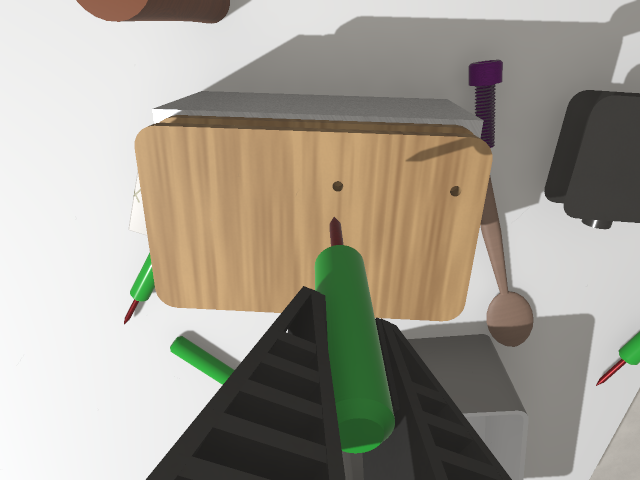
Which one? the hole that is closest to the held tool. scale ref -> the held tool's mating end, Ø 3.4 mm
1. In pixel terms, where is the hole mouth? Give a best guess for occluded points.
[337, 186]
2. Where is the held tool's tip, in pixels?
[334, 217]
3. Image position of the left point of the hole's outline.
[332, 186]
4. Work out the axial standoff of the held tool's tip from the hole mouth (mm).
26.7
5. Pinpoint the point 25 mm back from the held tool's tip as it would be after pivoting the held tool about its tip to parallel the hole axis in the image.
[332, 254]
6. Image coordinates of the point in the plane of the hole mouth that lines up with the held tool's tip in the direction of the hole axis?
[336, 189]
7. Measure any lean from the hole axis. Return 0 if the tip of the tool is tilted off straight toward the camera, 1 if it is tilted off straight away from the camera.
0
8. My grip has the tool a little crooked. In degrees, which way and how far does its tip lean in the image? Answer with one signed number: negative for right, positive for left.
4°
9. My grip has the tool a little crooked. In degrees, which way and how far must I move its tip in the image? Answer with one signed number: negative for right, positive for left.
-4°
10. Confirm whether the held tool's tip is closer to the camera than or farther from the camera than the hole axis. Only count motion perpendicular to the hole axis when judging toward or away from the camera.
Farther
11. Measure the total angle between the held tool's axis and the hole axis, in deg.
7
